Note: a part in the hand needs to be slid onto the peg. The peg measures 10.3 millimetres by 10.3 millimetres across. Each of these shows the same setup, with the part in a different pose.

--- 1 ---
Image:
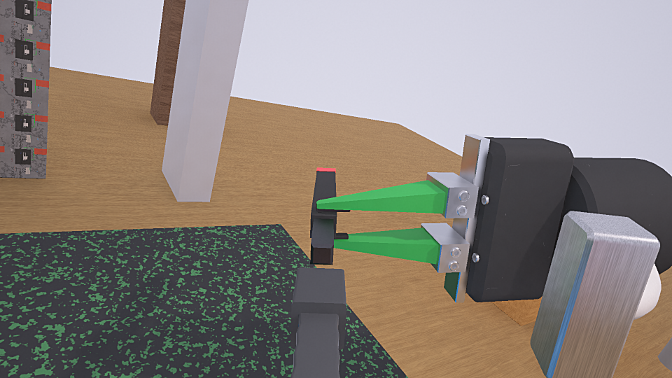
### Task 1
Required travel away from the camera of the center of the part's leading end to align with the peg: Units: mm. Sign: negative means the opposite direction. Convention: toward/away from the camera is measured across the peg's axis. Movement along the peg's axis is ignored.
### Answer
0.0
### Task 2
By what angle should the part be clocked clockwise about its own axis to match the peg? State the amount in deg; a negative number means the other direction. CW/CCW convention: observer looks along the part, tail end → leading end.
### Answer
0.0
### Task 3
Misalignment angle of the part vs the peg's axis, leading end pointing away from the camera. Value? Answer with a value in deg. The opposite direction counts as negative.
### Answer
0.0
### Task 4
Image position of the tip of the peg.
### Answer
(321, 255)

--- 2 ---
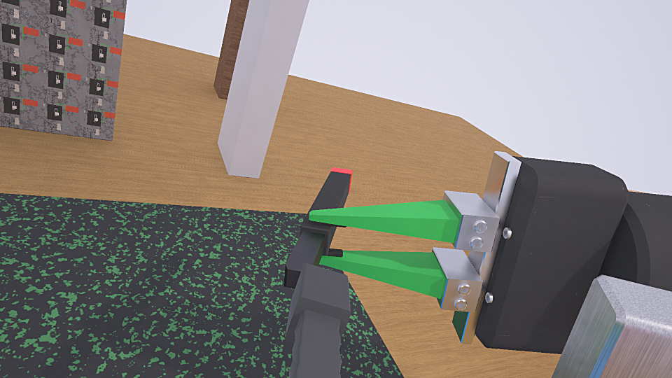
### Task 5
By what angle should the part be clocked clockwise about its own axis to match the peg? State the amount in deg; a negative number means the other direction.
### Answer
-12.5
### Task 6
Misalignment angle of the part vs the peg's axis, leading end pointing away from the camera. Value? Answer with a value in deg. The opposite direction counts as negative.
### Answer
4.8
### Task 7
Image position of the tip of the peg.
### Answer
(296, 279)

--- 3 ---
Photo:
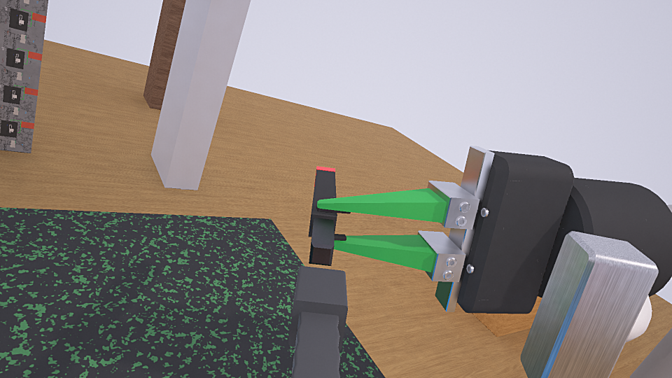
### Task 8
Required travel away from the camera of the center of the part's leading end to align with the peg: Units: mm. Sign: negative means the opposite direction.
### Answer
0.0
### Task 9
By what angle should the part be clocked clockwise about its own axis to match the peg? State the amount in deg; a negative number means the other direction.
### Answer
0.0
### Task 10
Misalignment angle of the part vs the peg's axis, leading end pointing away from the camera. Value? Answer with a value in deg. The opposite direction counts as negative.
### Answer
0.2
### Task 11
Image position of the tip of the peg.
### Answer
(321, 255)

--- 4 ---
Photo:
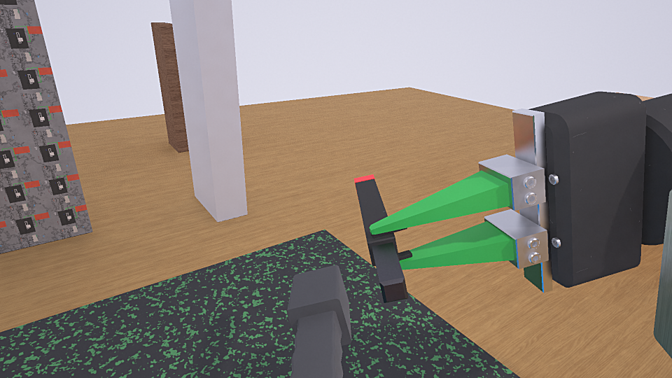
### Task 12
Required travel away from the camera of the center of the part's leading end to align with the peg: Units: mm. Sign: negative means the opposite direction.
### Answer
10.4
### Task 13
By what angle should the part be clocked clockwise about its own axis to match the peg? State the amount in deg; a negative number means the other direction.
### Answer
2.2
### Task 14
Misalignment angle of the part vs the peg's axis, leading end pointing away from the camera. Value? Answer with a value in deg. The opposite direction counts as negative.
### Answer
2.9
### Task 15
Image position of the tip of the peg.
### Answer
(394, 292)

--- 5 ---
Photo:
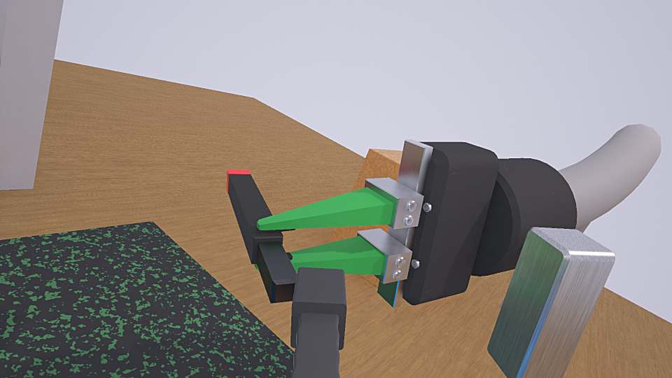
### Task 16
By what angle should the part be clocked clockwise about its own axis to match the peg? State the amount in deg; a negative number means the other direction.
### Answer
3.0
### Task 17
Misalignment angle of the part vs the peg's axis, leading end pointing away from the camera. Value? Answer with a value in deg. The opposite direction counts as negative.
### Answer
11.4
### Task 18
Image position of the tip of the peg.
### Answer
(285, 292)

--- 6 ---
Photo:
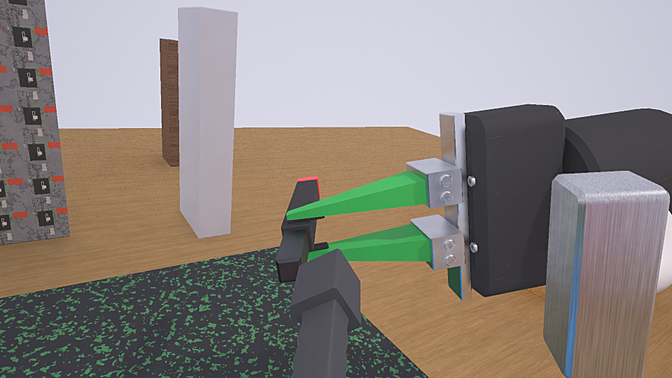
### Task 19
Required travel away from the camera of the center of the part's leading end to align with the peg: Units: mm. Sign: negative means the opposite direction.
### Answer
4.7
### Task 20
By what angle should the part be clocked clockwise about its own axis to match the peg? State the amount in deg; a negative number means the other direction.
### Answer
22.1
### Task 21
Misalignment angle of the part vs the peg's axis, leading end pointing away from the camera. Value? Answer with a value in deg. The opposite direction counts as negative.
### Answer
-8.9
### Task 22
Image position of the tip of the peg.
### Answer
(289, 271)
